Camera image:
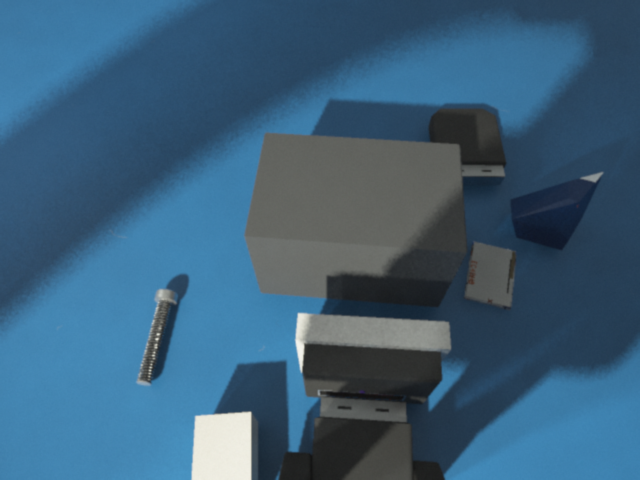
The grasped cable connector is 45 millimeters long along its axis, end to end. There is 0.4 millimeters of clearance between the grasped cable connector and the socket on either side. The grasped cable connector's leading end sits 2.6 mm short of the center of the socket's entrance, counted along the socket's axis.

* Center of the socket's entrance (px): (361, 395)
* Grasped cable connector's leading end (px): (362, 401)
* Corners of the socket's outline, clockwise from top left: (319, 390), (404, 395), (401, 400), (319, 395)
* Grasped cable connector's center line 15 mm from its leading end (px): (361, 445)
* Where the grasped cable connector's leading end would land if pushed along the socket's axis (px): (363, 393)
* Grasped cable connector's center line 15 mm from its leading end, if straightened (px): (361, 445)

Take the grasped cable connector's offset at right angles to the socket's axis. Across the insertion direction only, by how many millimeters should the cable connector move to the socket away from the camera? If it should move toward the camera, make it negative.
+2.7 mm

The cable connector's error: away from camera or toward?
Toward the camera.

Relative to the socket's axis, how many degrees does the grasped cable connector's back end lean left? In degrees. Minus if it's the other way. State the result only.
0
